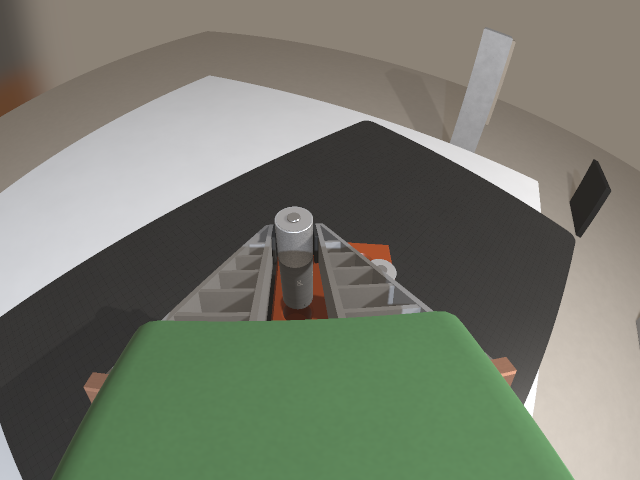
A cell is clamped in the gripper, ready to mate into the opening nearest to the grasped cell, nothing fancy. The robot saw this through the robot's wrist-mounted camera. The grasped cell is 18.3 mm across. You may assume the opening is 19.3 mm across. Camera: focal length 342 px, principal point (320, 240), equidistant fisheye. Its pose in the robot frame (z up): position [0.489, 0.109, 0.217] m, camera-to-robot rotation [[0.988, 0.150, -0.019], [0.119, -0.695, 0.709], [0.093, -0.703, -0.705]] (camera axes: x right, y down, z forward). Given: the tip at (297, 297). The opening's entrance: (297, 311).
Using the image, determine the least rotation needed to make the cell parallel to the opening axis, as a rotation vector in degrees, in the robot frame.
[-2, 4, 0]
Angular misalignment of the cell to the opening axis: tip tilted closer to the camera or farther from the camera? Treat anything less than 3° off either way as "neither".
neither
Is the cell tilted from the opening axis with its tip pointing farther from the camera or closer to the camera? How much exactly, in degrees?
Farther, 1°
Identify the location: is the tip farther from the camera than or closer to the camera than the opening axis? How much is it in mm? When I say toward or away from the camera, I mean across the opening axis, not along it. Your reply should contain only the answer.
Closer, 3.7 mm
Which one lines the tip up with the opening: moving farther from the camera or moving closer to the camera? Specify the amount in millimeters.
Farther, 3.7 mm
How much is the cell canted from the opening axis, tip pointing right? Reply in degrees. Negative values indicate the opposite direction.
4
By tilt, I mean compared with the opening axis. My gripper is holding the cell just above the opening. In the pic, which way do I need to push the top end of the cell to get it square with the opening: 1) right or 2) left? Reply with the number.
1
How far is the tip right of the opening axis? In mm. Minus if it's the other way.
-0.4
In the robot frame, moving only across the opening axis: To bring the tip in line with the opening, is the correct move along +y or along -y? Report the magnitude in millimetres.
+y, 3.7 mm
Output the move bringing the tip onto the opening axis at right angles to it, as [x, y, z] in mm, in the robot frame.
[0.0, 3.7, 0.0]
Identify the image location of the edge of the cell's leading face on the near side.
(297, 309)
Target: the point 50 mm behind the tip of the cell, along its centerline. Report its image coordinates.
(294, 240)
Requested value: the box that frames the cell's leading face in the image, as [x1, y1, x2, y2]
[283, 285, 312, 309]
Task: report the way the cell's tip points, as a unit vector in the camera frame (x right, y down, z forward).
[-0.02, 0.69, 0.72]
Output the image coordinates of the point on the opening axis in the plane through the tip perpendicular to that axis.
(298, 292)
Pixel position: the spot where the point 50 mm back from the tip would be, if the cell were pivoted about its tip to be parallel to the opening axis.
(302, 239)
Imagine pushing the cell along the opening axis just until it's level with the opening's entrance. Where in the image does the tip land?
(296, 315)
